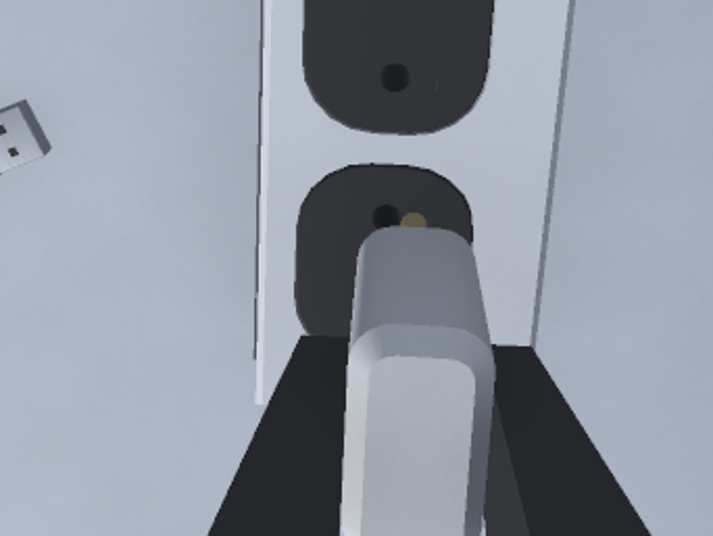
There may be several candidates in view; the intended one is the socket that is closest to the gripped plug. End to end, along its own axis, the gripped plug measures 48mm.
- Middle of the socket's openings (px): (383, 266)
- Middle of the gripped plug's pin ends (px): (410, 273)
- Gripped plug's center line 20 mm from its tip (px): (412, 335)
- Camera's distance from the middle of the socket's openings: 16.3 cm
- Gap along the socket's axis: 2.9 mm
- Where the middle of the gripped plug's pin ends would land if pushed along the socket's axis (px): (410, 264)
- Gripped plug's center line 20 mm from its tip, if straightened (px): (415, 341)
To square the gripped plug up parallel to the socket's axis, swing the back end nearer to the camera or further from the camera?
Further
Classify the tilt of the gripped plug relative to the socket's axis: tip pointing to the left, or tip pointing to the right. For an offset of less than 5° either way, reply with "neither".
neither
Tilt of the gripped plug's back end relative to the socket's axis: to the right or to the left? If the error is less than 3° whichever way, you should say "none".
none
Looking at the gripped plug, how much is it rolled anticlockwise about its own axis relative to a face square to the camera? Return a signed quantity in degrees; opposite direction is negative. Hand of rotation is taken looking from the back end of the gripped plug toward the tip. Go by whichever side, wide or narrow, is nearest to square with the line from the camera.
-4.9
